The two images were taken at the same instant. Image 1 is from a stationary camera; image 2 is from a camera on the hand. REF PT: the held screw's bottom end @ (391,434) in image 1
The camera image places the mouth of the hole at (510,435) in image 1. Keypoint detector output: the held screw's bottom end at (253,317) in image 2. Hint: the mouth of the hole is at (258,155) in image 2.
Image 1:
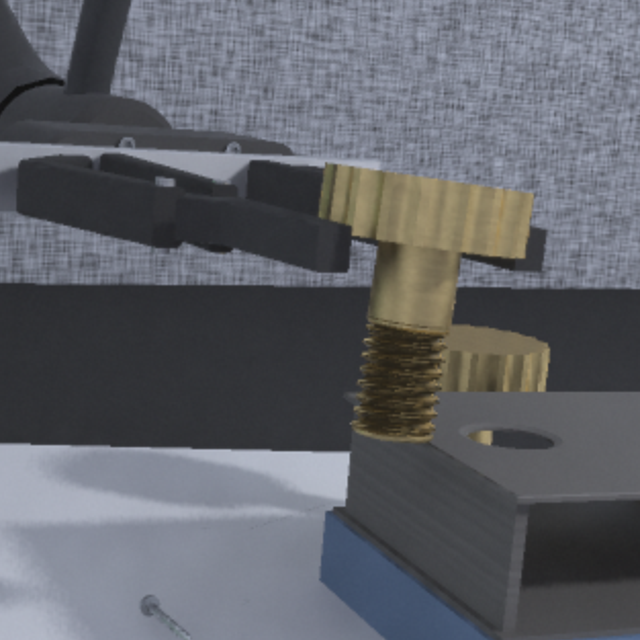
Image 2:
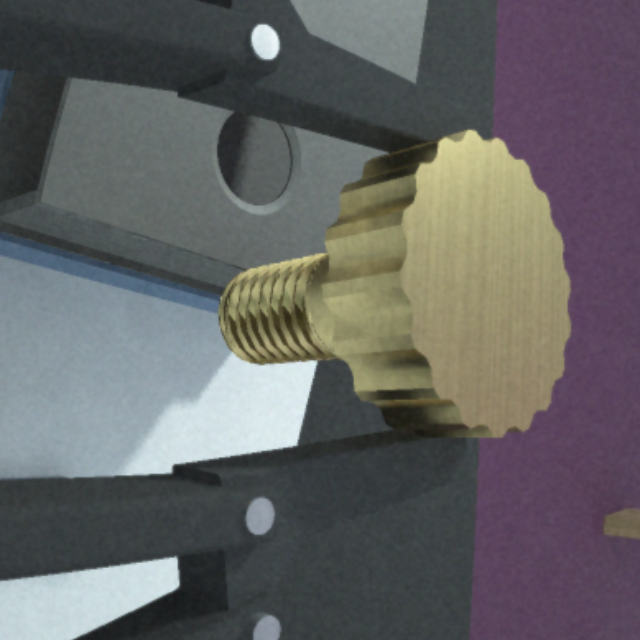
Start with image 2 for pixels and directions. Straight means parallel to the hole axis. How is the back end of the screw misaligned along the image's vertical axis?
Tilted up

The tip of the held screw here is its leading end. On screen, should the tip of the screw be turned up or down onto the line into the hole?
up

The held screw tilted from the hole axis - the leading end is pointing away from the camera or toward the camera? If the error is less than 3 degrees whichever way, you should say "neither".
neither

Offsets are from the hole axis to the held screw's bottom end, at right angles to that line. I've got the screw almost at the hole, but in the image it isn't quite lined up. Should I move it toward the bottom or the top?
top

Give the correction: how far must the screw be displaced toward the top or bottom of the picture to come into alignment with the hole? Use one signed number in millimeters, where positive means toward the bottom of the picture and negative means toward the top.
-33.5 mm

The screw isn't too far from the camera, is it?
No, it isn't.

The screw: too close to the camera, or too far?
Too close
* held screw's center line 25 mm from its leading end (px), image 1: (407,328)
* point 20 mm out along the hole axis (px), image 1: (519,355)
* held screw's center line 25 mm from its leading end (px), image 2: (340,304)
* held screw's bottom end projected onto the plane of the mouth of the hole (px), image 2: (248,317)
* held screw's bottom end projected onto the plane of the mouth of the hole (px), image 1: (391,442)

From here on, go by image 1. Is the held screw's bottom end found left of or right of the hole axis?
left

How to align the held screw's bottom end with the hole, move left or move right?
right
